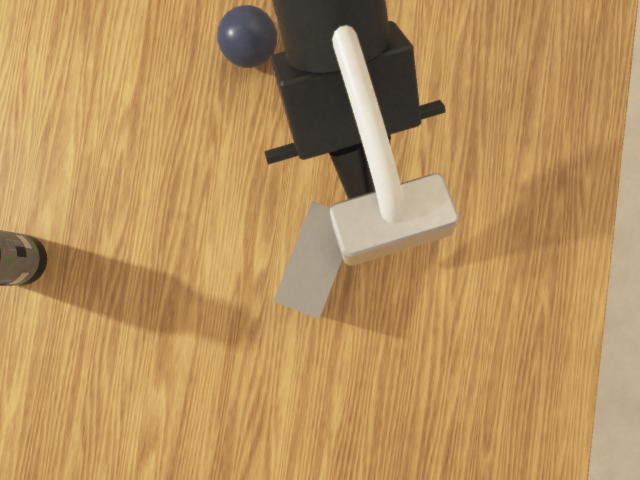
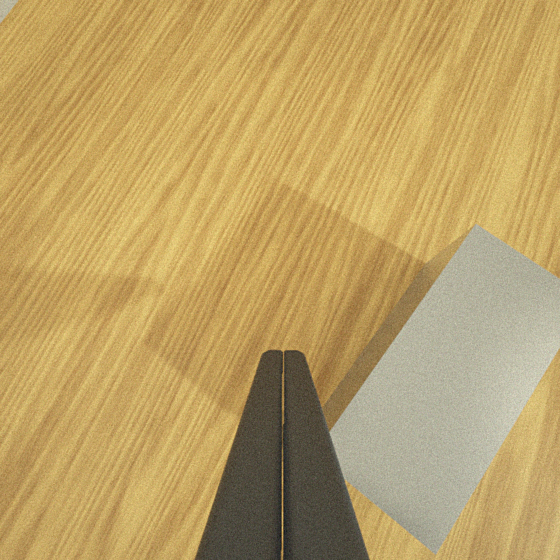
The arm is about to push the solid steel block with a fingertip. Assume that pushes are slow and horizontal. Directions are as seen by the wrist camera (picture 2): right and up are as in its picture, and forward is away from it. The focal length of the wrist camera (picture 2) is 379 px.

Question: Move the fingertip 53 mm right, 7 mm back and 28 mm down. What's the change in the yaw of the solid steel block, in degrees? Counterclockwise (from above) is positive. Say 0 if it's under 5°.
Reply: 50

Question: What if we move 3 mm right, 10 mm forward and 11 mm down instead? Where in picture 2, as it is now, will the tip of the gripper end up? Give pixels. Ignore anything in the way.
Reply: (293, 380)

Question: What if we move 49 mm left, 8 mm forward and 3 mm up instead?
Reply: (132, 340)

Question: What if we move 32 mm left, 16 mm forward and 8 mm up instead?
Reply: (188, 321)

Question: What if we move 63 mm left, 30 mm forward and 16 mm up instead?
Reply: (116, 297)

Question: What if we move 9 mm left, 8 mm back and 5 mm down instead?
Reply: (251, 376)
